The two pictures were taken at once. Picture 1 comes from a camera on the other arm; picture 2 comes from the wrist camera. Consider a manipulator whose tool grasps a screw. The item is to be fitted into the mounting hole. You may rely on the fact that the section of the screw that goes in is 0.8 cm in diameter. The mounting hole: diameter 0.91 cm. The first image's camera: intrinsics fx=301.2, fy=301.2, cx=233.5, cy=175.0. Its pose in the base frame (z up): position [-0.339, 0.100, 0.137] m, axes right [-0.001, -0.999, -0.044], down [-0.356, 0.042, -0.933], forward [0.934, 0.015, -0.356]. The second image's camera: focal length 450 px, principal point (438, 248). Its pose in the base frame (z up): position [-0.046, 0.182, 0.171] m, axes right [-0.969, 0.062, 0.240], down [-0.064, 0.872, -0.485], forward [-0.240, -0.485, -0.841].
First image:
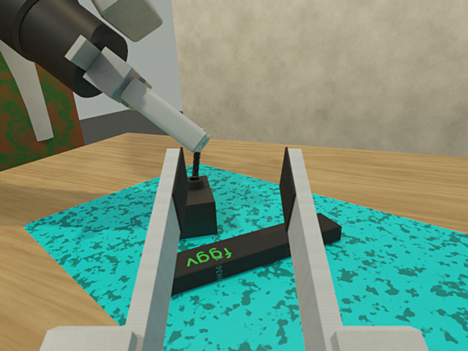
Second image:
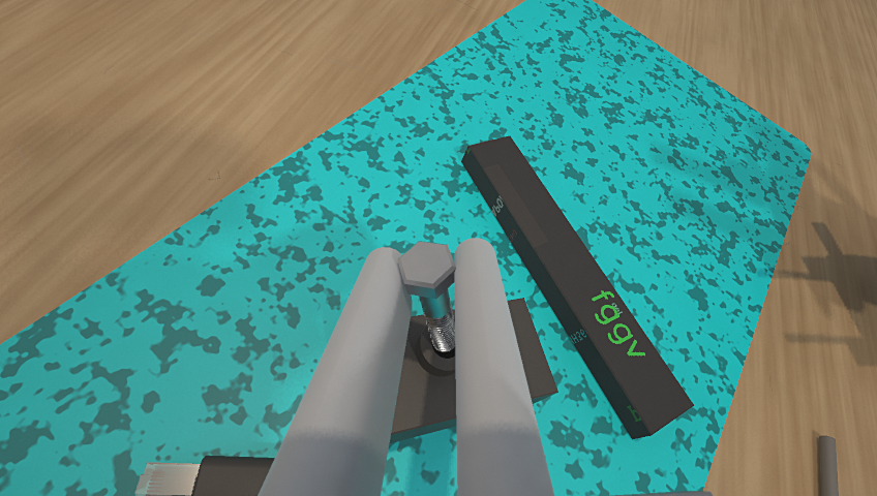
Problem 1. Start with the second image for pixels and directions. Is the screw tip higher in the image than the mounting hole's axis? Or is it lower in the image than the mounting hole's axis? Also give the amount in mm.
1 mm higher

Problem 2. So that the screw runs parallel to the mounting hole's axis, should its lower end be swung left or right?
left

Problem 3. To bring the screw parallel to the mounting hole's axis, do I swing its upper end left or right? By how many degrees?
20 degrees right

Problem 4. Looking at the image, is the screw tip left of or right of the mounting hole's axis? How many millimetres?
1 mm left

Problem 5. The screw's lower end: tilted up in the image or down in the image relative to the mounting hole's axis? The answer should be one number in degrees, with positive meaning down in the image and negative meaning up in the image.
6

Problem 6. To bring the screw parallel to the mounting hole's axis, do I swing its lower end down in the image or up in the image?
up
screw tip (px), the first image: (195, 177)
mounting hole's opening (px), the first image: (194, 178)
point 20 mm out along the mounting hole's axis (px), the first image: (192, 157)
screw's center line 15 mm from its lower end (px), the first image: (196, 160)
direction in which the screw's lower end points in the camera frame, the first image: [-0.08, 1.00, 0.02]
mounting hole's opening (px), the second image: (446, 344)
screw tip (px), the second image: (445, 340)
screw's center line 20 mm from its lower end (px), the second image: (437, 310)
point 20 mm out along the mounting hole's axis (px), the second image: (464, 322)
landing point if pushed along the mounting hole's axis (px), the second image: (443, 342)
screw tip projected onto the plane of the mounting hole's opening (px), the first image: (195, 178)

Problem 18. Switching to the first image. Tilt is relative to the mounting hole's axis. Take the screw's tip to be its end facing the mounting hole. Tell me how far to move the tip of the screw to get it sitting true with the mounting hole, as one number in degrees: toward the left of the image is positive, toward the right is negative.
-10°
